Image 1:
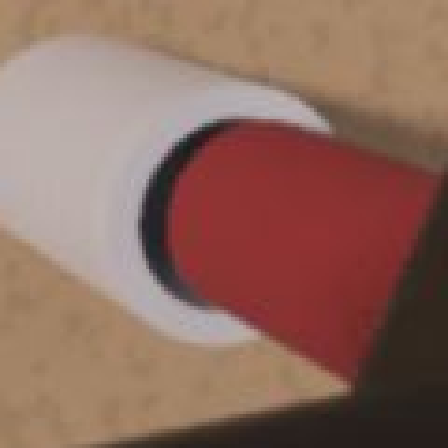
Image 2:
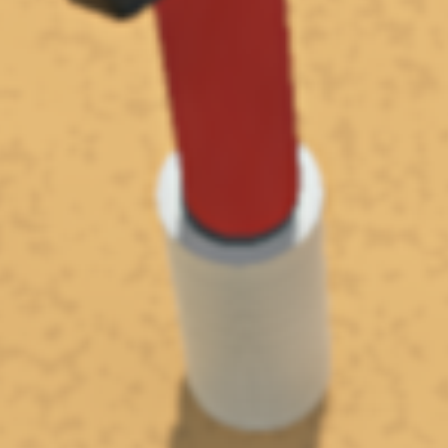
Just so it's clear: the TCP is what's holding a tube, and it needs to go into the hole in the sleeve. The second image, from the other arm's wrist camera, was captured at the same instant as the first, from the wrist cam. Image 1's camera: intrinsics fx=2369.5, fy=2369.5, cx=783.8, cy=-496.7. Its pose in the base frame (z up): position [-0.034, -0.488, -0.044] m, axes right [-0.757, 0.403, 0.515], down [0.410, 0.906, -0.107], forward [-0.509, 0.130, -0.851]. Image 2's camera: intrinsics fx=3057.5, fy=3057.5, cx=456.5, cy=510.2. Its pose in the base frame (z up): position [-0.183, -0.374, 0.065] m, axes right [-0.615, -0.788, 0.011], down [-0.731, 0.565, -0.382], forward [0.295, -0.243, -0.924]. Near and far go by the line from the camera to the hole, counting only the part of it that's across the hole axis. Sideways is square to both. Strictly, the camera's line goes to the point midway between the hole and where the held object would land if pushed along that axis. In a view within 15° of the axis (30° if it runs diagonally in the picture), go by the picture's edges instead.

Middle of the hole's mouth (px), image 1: [232, 213]
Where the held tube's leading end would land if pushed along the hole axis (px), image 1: [243, 208]
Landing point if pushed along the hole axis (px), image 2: [243, 198]
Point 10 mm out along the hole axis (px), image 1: [287, 239]
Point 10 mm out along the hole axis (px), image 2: [233, 139]
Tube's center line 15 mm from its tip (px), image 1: [352, 257]
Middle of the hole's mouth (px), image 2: [239, 192]
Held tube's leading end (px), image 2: [241, 181]
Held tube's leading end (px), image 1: [260, 215]
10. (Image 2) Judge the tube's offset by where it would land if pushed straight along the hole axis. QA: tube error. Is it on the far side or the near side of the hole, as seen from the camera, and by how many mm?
Near side, 0.6 mm
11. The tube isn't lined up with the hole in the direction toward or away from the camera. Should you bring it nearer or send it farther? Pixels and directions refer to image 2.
Farther
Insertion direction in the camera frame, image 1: [-0.51, 0.11, 0.85]
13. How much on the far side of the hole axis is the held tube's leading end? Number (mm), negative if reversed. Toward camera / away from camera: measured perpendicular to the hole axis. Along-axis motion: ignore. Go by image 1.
0.4
